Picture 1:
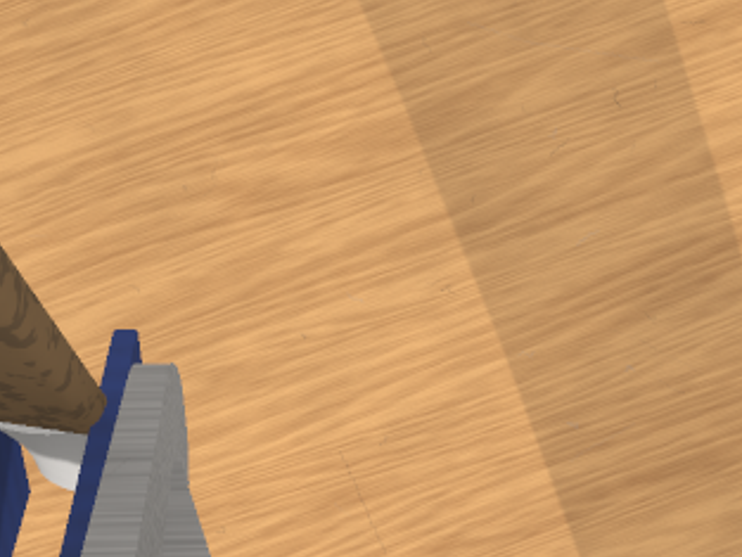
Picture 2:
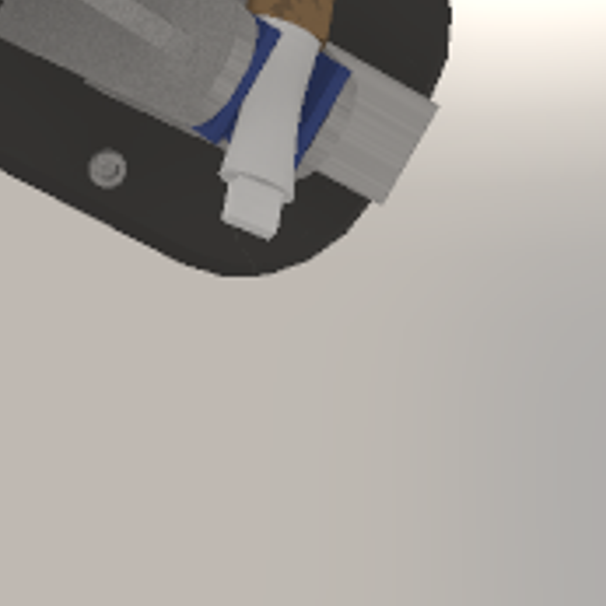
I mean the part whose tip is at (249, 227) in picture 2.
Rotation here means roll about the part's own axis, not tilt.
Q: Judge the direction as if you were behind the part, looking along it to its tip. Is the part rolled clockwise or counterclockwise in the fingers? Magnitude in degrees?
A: Clockwise, 10°
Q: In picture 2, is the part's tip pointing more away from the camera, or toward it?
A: Toward
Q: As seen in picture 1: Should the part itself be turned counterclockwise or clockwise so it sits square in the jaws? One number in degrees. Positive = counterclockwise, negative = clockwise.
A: +10
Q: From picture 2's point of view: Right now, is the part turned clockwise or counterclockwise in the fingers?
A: Counterclockwise
